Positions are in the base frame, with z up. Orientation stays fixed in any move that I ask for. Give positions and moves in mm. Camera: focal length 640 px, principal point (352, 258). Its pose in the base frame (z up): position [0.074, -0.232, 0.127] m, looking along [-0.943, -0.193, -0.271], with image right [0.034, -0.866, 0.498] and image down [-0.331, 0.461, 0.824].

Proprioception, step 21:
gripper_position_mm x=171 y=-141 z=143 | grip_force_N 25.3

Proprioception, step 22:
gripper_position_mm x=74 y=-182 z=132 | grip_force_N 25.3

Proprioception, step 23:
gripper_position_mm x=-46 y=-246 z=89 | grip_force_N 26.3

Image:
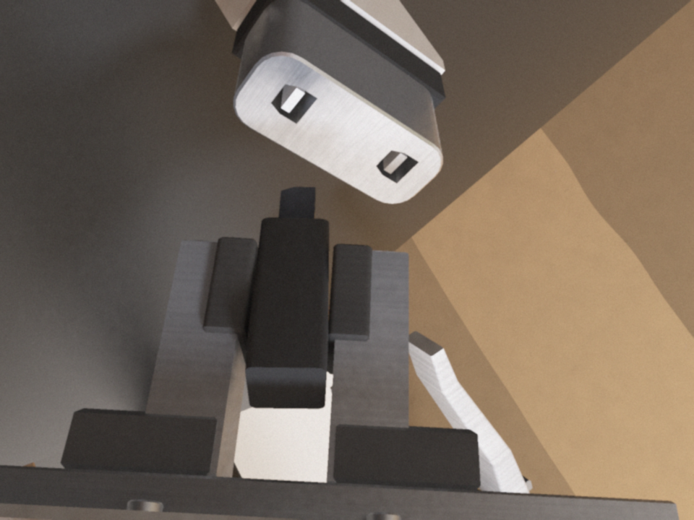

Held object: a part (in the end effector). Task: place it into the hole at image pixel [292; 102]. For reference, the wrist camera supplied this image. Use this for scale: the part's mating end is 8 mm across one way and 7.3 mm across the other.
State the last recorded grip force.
26.3 N
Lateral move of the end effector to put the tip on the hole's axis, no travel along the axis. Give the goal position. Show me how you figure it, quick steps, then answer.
Now at x=-46 y=-246 z=89
Move by x=10 y=-1 z=-5
x: -46 + 10 = -36
y: -246 - 1 = -247
z: 89 - 5 = 84
Answer: x=-36 y=-247 z=84
